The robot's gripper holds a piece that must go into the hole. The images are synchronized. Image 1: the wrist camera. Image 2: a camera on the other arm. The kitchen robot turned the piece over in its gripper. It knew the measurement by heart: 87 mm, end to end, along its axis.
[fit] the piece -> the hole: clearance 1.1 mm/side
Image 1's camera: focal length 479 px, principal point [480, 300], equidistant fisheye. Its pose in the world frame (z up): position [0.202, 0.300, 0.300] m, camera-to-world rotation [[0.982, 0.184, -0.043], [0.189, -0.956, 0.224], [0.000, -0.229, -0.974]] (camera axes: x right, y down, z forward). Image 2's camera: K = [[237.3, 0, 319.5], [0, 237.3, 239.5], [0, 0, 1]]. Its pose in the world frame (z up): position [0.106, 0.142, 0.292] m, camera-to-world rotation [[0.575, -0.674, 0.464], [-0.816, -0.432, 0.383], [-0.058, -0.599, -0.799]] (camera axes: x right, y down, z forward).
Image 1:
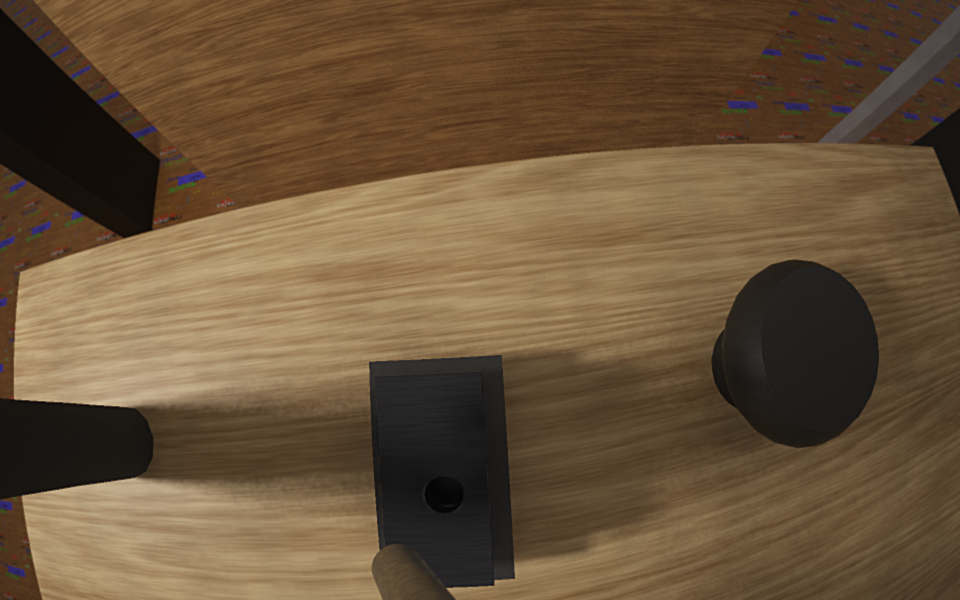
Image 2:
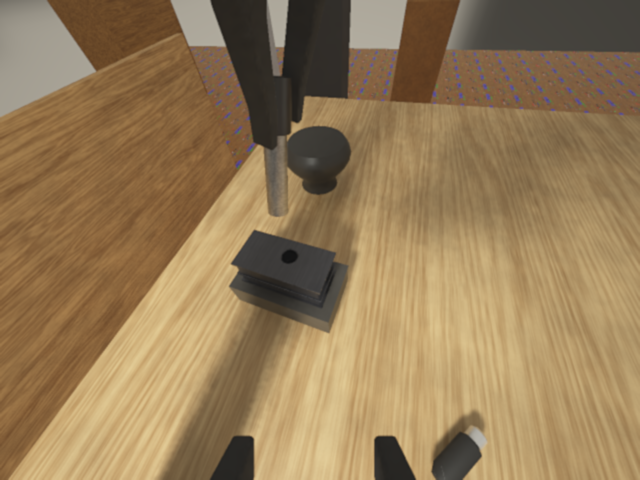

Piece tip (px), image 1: [397, 568]
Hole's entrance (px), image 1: [443, 495]
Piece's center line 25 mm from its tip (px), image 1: [414, 596]
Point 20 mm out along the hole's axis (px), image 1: [440, 503]
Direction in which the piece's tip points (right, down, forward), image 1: [-0.33, 0.23, 0.92]
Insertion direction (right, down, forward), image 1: [0.00, 0.23, 0.97]
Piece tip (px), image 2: [278, 211]
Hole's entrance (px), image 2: [289, 255]
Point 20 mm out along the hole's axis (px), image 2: [286, 245]
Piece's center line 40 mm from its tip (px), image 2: [275, 159]
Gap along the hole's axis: 79.5 mm
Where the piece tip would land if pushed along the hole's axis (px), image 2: [293, 264]
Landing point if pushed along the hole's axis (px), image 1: [426, 514]

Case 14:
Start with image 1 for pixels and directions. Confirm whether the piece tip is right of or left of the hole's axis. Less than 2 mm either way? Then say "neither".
Left

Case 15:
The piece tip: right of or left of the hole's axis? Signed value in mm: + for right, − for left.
-8.0

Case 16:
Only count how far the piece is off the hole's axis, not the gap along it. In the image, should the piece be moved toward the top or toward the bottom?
Top

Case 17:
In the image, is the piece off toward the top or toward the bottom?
Bottom

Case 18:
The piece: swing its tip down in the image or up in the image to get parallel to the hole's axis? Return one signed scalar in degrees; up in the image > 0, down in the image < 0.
1

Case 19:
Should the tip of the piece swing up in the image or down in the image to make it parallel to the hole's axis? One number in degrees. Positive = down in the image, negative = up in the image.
-1

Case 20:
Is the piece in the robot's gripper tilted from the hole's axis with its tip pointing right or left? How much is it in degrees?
Left, 19 deg

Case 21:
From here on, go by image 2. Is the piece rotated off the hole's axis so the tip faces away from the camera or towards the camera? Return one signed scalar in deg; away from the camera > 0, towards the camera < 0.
-15

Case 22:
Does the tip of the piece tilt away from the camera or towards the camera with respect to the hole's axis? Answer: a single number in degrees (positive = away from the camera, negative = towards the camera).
-15
